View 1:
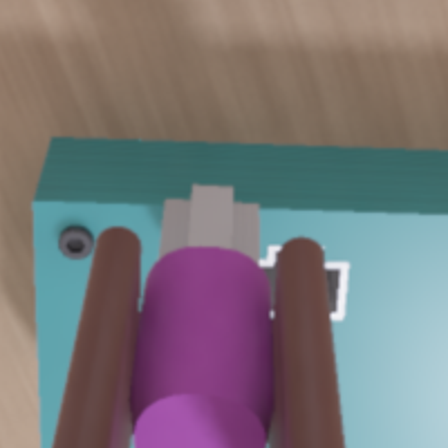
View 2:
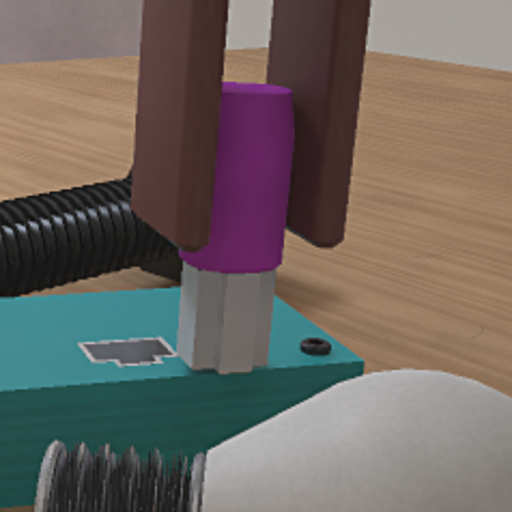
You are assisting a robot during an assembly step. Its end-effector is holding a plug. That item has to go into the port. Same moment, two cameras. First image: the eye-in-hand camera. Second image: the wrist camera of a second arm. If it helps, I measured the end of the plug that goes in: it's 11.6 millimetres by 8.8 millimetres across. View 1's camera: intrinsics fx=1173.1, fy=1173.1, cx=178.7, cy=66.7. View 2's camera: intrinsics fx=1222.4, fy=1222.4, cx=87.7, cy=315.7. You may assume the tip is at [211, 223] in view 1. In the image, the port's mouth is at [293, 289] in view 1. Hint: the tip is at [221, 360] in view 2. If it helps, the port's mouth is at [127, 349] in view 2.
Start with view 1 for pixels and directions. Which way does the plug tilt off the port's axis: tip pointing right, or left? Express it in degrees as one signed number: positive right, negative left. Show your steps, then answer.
Tip at [211, 223]
30 mm back along its center line: [203, 378]
If it were straight, that would be at [210, 376]
The difference has a component of 7.3 px left
At about 9.8 px/mm, that's 7.3 / 9.8 = 0.7 mm
Its tail end leans asin(0.7 / 30) = 1° that way, so its tip points right
=> 1
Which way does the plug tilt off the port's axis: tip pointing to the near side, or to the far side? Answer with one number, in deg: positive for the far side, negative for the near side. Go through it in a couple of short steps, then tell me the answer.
If it were straight, the plug would be seen about 31° from end-on
It's seen about 32° from end-on
Its tail end leans 32 - 31 = 1° to the far side, so its tip points to the near side
=> -1
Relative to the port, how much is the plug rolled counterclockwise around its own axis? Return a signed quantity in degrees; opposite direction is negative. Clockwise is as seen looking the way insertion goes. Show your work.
Across its tip, its midline runs from [164, 220] to [257, 226]
Matched to the port, that would run from [164, 221] to [257, 225]
So it's rolled about 1° clockwise
=> -1
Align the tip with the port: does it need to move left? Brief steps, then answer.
Tip at [211, 223], port at [293, 289]
Gap along the axis ≈ 1.2 mm
Pushed straight in, it lands at [211, 218]
Its miss has a component of 78.0 px left
Scale that way ≈ 7.83 px/mm
Offset = 78.0 / 7.83 = 10.0 mm
=> No
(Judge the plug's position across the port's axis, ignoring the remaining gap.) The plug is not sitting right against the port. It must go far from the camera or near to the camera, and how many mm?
Far from the camera, by 11.2 mm.
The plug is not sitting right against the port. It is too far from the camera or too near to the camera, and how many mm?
Too near to the camera, by 11.2 mm.
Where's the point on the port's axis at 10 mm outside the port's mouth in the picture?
[298, 336]
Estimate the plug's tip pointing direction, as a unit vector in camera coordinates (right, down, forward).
[0.05, -0.41, 0.91]
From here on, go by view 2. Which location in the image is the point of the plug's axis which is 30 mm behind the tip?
[238, 156]
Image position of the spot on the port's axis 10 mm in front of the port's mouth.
[130, 286]
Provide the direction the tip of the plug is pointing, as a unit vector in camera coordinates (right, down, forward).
[-0.05, 0.95, 0.31]
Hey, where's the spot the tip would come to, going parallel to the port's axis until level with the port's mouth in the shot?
[220, 368]
